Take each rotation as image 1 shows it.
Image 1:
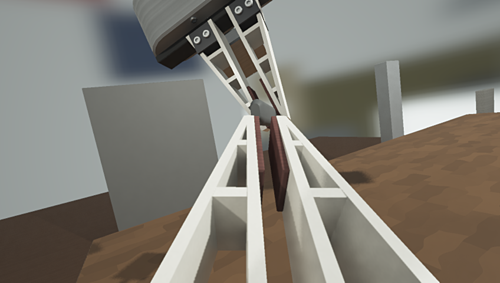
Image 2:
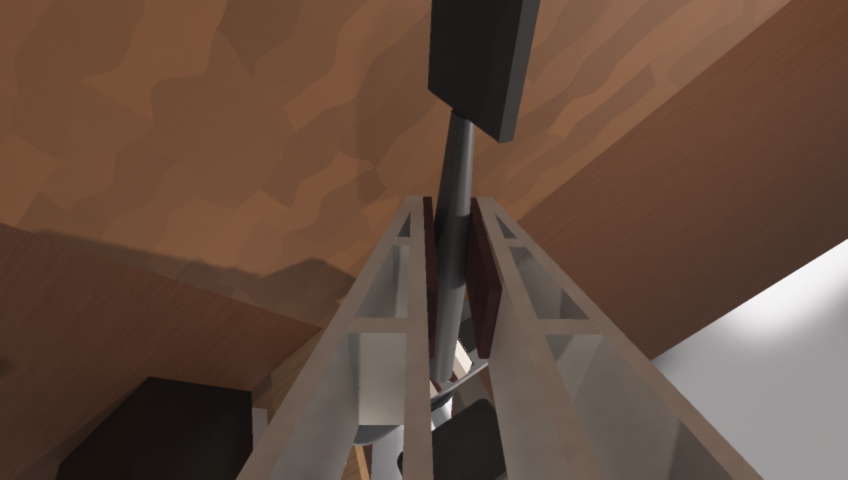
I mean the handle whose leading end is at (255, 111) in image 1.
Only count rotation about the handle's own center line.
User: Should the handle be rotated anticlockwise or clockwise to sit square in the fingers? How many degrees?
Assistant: Anticlockwise, 20 degrees

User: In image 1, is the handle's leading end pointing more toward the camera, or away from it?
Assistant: Toward
